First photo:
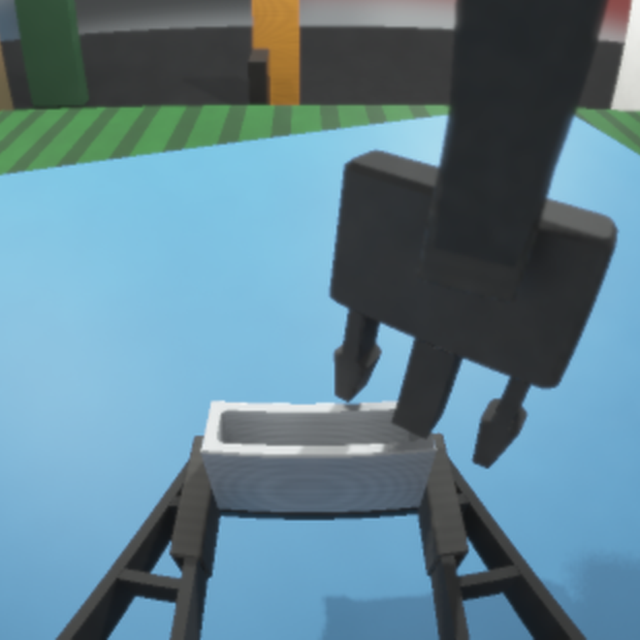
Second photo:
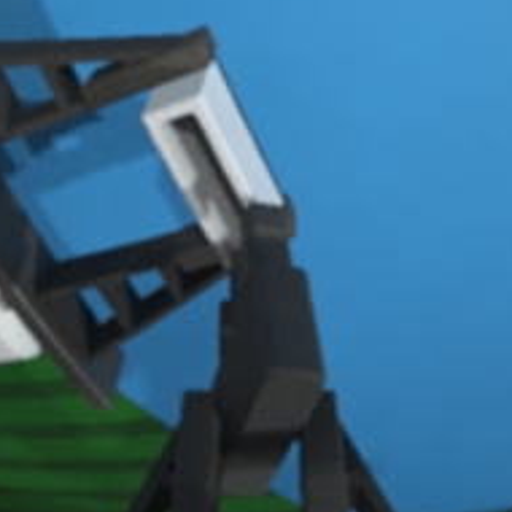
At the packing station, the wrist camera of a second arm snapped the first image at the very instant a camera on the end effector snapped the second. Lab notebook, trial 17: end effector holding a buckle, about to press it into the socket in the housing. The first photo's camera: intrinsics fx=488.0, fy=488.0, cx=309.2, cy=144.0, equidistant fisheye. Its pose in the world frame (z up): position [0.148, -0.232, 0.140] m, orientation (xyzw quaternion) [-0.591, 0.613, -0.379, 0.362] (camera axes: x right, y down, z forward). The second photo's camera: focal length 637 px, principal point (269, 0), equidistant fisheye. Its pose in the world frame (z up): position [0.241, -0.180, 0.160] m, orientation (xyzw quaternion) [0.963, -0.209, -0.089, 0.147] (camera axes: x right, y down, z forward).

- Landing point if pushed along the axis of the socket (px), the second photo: (249, 257)
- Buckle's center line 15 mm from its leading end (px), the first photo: (436, 358)

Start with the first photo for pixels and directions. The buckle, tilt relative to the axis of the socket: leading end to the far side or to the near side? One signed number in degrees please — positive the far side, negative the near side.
-3
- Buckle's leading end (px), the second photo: (249, 261)
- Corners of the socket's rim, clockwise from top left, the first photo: (221, 409), (415, 407), (422, 440), (215, 442)
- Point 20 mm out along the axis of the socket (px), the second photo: (205, 256)
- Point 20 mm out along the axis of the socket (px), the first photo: (317, 347)
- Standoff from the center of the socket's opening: 1.3 mm

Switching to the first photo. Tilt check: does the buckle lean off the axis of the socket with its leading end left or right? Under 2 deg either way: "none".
Left
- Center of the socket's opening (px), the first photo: (318, 428)

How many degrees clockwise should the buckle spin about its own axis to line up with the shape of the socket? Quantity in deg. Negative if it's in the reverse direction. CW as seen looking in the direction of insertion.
-36

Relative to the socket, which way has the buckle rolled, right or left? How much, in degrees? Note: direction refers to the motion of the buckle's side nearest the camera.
36 deg left
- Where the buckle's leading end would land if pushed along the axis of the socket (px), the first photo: (416, 425)
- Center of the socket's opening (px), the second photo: (215, 192)
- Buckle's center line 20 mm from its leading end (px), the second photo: (254, 335)

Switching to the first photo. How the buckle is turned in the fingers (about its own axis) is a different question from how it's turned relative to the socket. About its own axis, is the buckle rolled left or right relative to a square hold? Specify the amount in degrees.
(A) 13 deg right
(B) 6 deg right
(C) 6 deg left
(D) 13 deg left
D
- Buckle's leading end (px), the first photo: (416, 421)
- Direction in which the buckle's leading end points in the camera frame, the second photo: [-0.07, -0.33, 0.94]
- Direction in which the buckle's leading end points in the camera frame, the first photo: [-0.08, 0.95, 0.30]
